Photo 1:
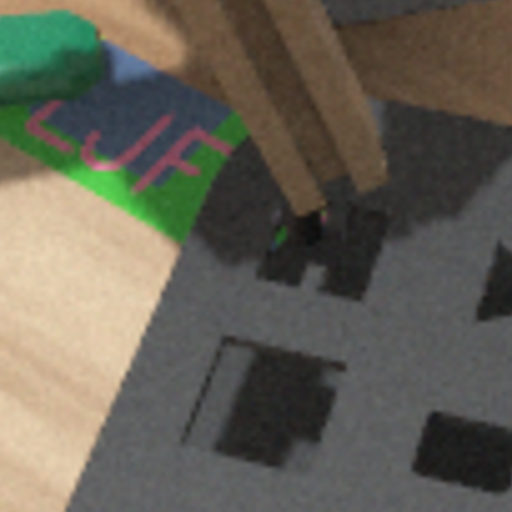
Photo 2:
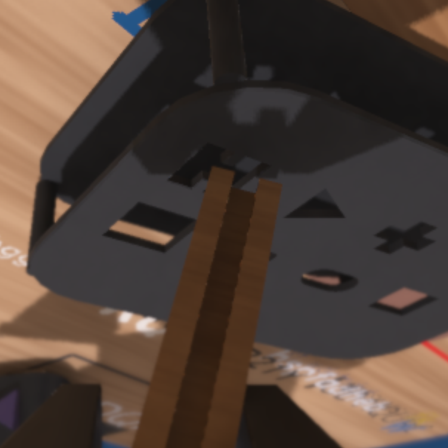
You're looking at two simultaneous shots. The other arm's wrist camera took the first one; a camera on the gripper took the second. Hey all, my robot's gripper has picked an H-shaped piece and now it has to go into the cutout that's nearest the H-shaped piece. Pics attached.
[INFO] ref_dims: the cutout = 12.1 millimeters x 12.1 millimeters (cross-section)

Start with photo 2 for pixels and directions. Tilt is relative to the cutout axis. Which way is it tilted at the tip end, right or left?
right

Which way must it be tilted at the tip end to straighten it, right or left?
left

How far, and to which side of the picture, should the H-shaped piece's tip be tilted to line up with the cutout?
14° to the left

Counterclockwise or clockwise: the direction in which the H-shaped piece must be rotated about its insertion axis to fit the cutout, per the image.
clockwise

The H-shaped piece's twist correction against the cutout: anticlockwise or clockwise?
The twist correction is clockwise.

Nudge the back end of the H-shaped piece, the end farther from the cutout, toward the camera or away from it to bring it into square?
Away from it

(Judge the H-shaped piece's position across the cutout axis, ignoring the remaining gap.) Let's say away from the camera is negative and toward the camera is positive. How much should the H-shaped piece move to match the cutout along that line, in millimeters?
-4 mm

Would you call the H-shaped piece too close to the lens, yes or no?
Yes

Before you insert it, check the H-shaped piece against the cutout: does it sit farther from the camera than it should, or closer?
Closer

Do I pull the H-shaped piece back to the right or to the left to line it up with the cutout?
left

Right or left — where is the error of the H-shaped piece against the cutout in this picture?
Right
